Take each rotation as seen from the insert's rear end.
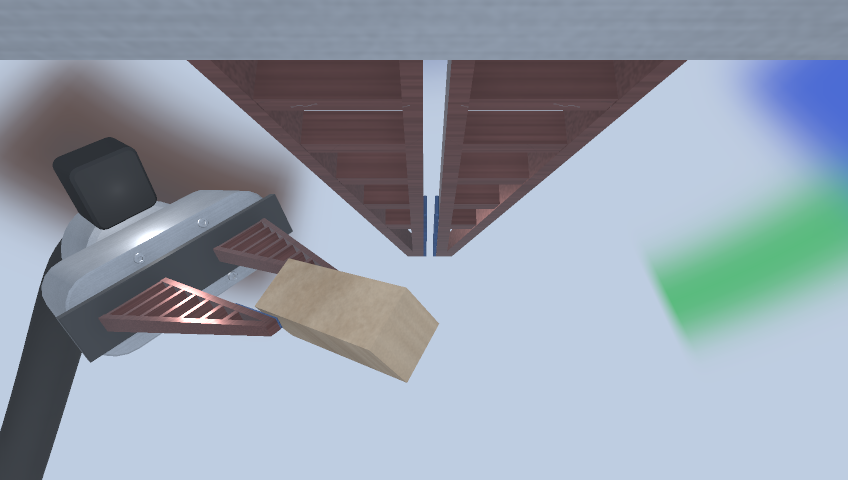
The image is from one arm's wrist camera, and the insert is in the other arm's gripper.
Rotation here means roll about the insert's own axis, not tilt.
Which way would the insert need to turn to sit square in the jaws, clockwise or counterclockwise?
counterclockwise
